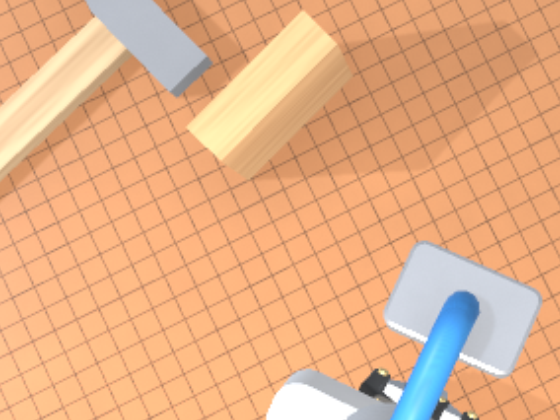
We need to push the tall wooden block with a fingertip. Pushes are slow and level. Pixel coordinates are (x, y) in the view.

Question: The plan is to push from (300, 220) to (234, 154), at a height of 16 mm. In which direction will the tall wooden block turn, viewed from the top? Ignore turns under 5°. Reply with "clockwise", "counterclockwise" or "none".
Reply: clockwise
